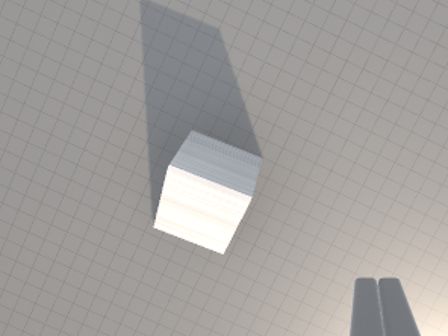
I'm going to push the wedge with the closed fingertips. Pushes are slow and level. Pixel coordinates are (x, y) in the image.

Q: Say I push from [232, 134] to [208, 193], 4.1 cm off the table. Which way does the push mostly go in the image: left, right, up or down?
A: down

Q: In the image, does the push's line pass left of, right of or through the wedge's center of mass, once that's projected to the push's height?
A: Through it

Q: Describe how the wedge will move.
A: It slides along with almost no turn.
